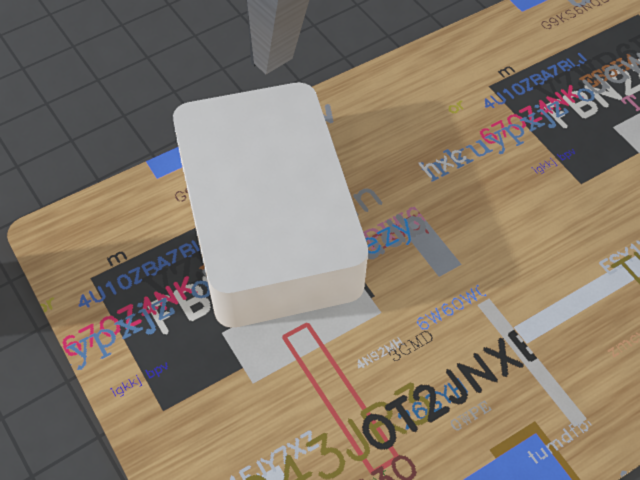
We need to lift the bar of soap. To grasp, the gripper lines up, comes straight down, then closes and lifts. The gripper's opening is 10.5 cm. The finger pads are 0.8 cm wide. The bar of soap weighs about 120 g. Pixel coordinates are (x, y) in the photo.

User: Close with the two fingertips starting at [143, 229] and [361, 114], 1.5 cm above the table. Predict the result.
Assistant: It's held firmly, and lifts cleanly.
